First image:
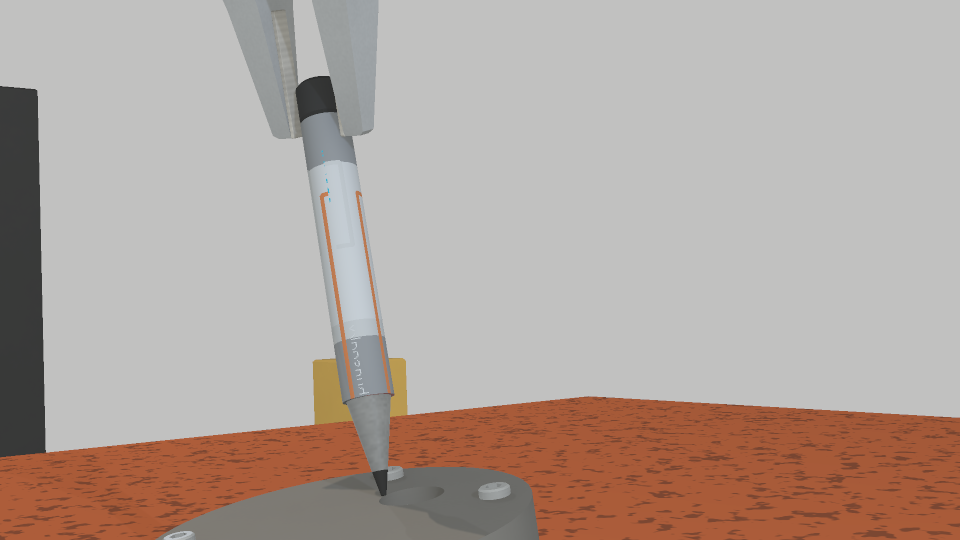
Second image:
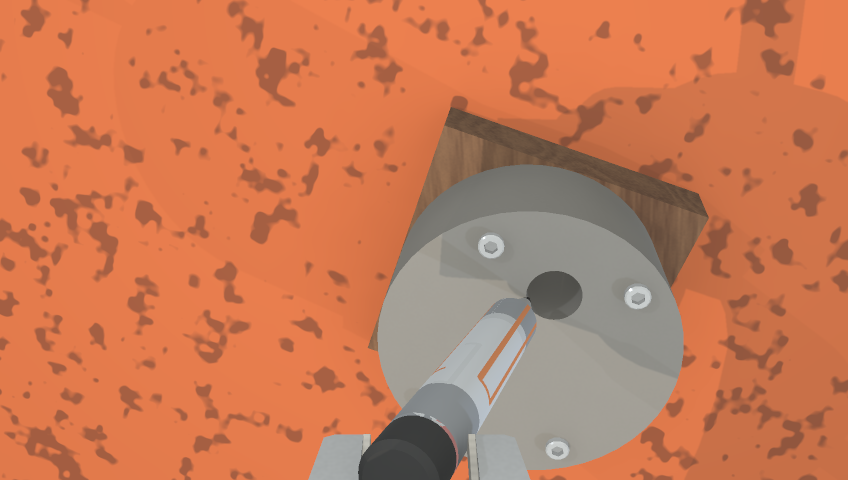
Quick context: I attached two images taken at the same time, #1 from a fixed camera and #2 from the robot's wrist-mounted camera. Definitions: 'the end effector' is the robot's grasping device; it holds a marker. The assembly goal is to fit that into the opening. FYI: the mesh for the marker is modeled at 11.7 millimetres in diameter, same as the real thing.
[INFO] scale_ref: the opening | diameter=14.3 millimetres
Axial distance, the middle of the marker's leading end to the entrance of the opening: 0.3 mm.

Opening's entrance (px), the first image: [411, 495]
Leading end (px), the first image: [383, 495]
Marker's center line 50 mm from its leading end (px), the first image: [349, 277]
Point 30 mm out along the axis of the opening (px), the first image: [390, 359]
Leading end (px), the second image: [527, 299]
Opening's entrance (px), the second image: [554, 295]
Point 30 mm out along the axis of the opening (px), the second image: [559, 360]
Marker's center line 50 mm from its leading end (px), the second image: [482, 363]
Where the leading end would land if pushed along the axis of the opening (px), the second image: [527, 298]
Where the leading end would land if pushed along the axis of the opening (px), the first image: [384, 497]
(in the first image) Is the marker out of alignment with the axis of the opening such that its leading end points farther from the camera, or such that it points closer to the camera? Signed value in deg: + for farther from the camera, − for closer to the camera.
-17.4
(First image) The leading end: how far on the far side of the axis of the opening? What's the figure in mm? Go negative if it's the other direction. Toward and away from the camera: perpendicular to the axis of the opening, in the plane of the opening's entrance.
3.2
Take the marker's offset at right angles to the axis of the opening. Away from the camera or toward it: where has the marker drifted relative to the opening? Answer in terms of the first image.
Away from it
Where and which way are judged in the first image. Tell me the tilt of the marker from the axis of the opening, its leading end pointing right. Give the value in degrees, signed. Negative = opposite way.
0.3
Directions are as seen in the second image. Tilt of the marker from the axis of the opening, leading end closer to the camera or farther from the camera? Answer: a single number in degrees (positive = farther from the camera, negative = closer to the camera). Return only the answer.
14.5
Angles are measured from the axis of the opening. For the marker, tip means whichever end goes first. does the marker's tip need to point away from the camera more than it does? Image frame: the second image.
no
